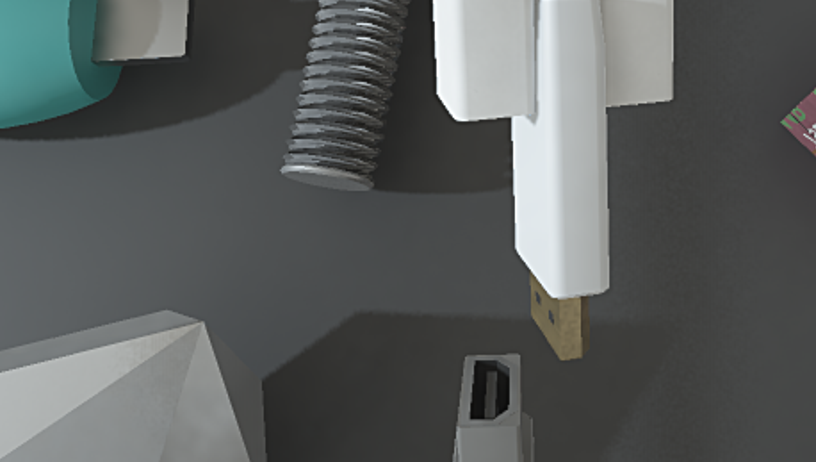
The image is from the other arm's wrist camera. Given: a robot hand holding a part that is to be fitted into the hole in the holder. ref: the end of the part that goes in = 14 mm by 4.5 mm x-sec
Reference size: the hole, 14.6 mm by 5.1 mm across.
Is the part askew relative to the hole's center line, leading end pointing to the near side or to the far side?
near side
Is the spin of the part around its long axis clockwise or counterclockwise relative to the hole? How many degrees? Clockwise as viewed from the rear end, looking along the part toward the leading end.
15 degrees counterclockwise
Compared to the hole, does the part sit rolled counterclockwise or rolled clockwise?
counterclockwise
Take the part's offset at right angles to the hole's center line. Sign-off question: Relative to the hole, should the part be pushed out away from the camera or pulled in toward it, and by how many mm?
Out away from the camera, 2.0 mm
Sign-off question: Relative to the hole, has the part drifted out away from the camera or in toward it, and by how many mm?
In toward the camera, 2.0 mm
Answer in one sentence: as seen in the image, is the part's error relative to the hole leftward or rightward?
Its error is rightward.
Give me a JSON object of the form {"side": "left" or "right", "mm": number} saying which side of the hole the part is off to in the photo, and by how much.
{"side": "right", "mm": 9.7}
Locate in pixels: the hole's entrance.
(490, 388)
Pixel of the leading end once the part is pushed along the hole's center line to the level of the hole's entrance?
(563, 394)
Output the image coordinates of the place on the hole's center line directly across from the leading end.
(488, 331)
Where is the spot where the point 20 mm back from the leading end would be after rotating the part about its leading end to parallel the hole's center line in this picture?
(558, 191)
